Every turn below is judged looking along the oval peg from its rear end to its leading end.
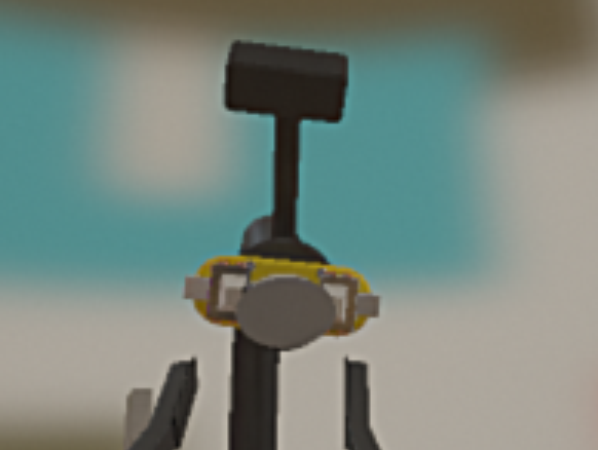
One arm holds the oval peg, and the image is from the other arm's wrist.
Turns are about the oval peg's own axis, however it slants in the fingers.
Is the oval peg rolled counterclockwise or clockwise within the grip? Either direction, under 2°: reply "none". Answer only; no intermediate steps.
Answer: clockwise
